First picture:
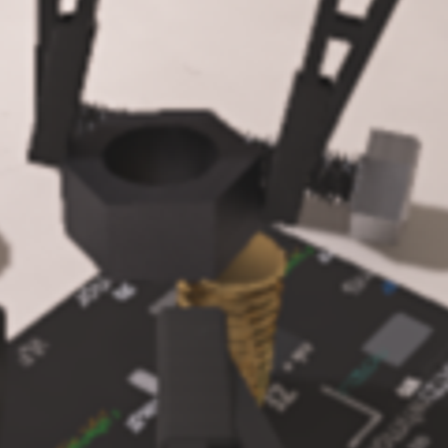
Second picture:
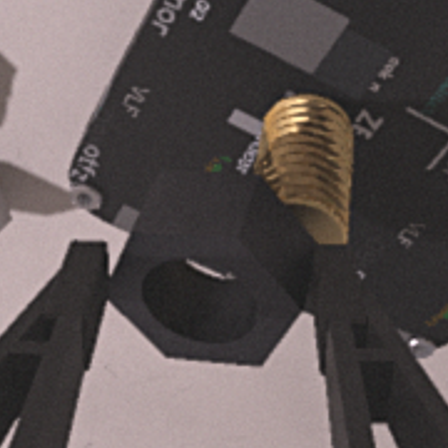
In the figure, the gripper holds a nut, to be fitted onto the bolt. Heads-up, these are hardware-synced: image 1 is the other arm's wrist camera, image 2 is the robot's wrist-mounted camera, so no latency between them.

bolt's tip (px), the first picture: [233, 255]
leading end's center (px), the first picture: [163, 232]
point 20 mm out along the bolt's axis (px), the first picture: [248, 141]
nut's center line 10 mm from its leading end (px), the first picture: [161, 175]
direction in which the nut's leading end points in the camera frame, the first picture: [0.04, 0.84, 0.54]
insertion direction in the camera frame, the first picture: [-0.07, 0.82, 0.56]
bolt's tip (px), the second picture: [295, 239]
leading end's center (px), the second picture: [222, 238]
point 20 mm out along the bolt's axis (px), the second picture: [283, 340]
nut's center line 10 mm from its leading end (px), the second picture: [205, 285]
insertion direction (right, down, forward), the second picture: [0.12, -0.63, 0.76]
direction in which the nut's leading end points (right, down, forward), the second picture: [0.23, -0.62, 0.75]
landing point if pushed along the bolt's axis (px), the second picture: [224, 230]
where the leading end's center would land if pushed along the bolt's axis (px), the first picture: [162, 241]
